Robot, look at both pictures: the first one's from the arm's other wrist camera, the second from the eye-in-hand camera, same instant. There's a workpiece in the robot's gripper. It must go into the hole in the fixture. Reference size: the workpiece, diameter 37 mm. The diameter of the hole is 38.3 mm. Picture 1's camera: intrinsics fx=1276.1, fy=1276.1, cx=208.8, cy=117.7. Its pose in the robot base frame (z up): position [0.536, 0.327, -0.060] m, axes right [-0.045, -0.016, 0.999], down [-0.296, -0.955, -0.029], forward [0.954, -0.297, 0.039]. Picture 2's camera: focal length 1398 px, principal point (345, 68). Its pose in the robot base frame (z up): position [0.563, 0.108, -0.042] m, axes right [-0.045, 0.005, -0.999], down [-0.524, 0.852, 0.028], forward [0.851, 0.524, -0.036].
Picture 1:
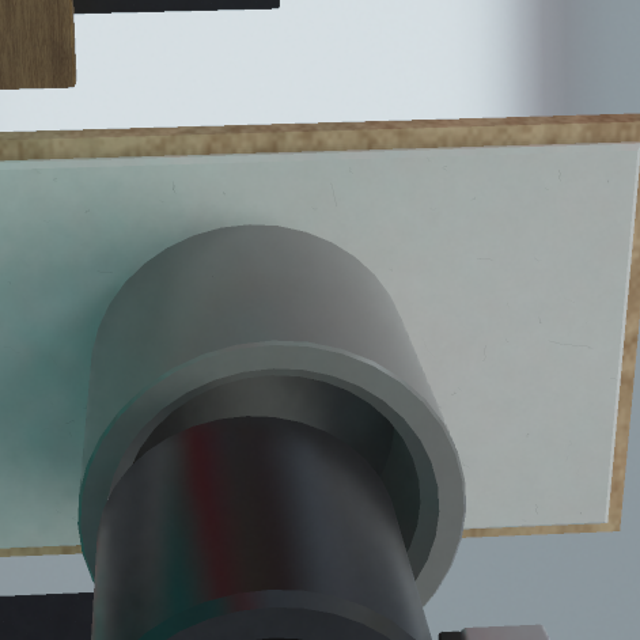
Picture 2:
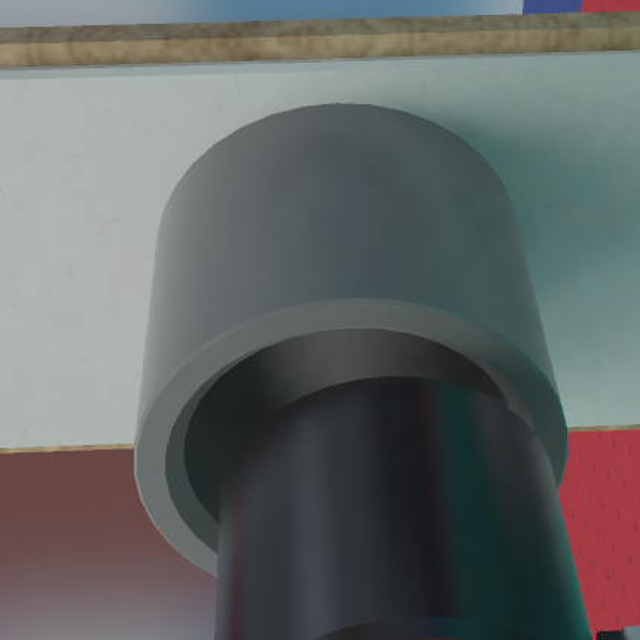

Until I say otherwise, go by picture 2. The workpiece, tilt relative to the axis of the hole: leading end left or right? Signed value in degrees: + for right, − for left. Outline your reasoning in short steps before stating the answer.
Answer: Leading end at (387, 503)
10 mm back along its center line: (394, 577)
If it were straight, that would be at (394, 579)
The difference has a component of 0.2 px right
At about 9.6 px/mm, that's 0.2 / 9.6 = 0.0 mm
Its tail end leans asin(0.0 / 10) = 0° that way
Answer: 0

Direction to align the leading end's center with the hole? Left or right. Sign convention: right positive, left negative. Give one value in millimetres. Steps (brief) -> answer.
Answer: Leading end at (387, 503), hole at (352, 466)
Gap along the axis ≈ 5.5 mm
Pushed straight in, it lands at (384, 465)
Its miss has a component of 32.3 px right
Scale that way ≈ 8.8 px/mm
Offset = 32.3 / 8.8 = 3.7 mm
Answer: -3.7

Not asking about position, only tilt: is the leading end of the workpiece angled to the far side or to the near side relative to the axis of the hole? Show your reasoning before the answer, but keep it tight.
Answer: If it were straight, the workpiece would be seen about 49° from end-on
It's seen about 47° from end-on
Its tail end leans 49 - 47 = 2° to the near side, so its leading end points to the far side
Answer: far side
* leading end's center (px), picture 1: (247, 546)
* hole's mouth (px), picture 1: (273, 518)
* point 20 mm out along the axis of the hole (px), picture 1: (290, 625)
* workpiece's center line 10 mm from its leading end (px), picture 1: (254, 603)
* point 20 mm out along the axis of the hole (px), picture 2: (362, 618)
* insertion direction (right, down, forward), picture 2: [-0.05, -0.52, 0.85]
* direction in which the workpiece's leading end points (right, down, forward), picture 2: [-0.05, -0.49, 0.87]
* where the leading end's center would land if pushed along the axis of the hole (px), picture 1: (244, 519)

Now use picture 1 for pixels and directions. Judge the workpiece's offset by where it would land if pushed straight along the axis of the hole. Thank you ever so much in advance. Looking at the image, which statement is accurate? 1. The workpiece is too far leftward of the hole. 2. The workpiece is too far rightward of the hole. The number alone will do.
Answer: 1
